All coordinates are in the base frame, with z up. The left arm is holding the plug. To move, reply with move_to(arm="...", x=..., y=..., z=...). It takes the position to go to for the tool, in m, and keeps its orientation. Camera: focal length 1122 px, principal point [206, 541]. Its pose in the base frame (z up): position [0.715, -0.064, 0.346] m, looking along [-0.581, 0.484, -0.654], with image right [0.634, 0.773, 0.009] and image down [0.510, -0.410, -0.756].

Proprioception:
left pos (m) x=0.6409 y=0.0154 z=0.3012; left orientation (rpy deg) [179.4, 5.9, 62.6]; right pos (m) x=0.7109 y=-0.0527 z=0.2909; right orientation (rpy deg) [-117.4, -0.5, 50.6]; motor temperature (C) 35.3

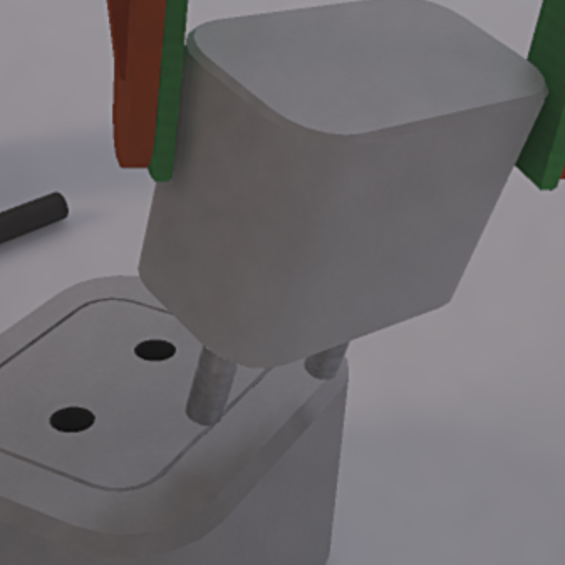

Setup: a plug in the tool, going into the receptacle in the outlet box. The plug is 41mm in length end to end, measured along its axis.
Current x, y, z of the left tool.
x=0.6409 y=0.0154 z=0.3012
